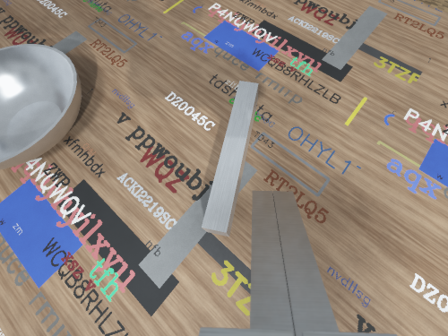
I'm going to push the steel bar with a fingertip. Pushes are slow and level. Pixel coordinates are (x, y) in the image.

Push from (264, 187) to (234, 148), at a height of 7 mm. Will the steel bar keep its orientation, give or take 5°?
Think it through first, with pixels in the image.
In the image, it goes mostly up.
The center of mass is at (234, 151).
The push's line passes through the center of mass.
Pushing up, through the center of mass, slides it with almost no turn.
Answer: Yes.
